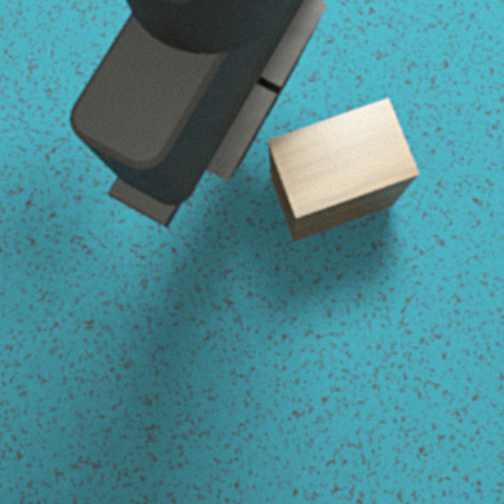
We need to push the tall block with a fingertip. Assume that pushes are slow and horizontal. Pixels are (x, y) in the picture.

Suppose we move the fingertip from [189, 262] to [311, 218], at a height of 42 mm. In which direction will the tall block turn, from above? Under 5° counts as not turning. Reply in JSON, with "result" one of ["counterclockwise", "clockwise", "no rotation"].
{"result": "counterclockwise"}
